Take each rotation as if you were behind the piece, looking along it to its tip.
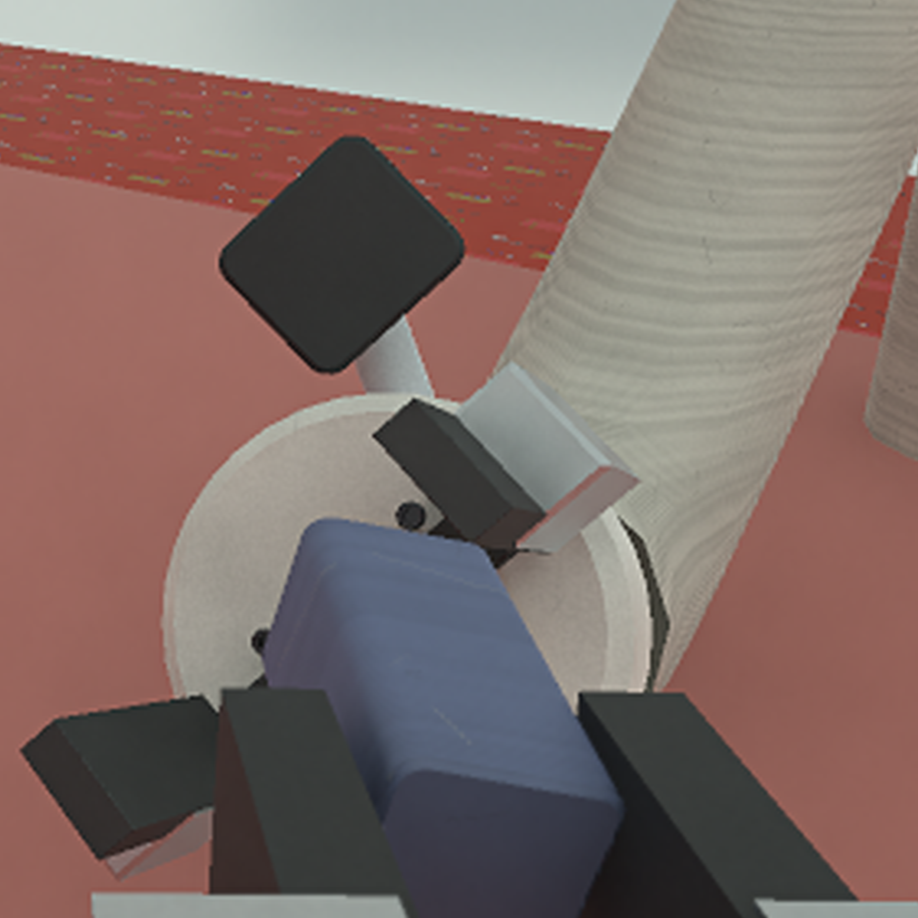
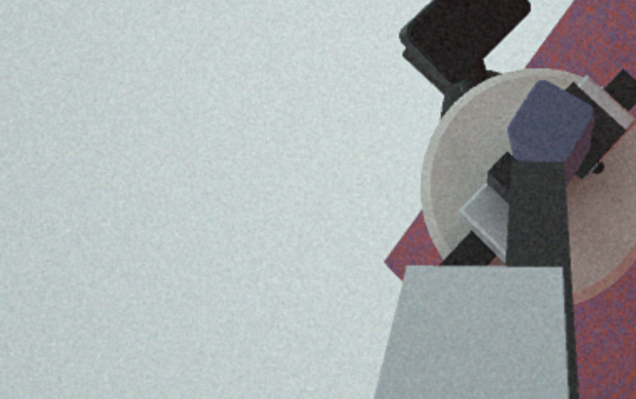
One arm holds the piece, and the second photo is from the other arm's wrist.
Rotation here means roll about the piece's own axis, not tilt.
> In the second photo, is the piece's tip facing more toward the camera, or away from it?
toward
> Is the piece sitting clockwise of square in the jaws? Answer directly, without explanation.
yes
